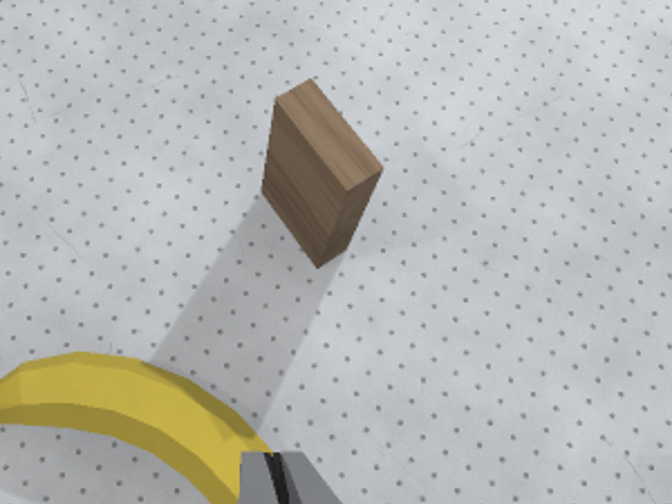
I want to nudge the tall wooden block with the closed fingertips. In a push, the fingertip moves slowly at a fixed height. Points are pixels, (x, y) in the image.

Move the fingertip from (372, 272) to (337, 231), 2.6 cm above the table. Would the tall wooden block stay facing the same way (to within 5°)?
Yes.
